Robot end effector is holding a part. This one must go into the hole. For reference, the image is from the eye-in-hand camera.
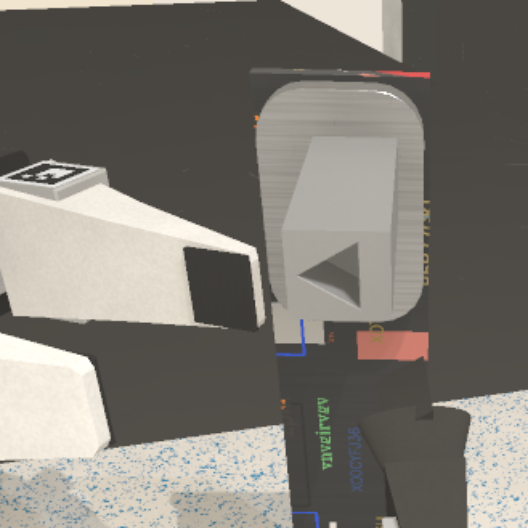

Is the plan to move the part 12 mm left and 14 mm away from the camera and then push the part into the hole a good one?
No. That move goes the wrong way. Tilt the part's back end 7° left and 7° towards the camera, pivoting on its tip. Shift the part 12 mm left and 14 mm towards the camera. Then slide it straight in.
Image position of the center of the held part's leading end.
(408, 377)
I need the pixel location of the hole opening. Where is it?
(338, 276)
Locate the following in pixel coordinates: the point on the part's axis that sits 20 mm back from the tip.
(420, 458)
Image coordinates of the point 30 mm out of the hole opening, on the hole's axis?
(322, 368)
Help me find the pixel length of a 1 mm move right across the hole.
6.5
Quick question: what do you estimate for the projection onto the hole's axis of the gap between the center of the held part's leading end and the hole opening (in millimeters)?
4
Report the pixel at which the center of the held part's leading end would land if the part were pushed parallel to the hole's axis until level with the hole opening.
(408, 366)
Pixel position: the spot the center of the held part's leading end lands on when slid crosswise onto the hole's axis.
(336, 286)
